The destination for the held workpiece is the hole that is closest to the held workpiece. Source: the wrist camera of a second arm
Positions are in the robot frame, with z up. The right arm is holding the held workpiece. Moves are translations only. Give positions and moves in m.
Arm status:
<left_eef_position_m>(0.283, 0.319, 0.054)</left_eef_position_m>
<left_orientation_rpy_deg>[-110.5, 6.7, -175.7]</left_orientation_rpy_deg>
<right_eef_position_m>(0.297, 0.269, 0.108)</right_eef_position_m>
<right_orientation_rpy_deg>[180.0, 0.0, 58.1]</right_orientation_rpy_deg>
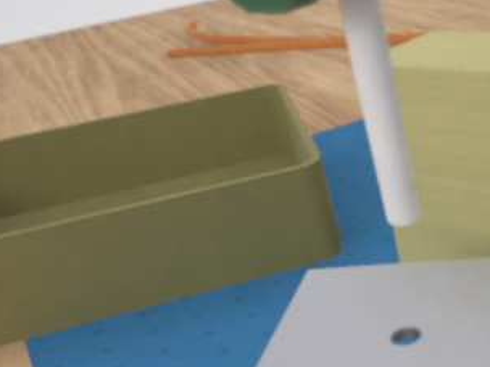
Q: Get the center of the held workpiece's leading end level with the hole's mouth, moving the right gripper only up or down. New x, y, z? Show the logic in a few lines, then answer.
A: Now at (0.297, 0.269, 0.108)
Move by (0.000, 0.000, -0.019)
x: 0.297 + 0.000 = 0.297
y: 0.269 + 0.000 = 0.269
z: 0.108 - 0.019 = 0.089
=> (0.297, 0.269, 0.089)
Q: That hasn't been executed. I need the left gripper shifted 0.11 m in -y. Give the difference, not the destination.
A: (0.000, -0.110, 0.000)
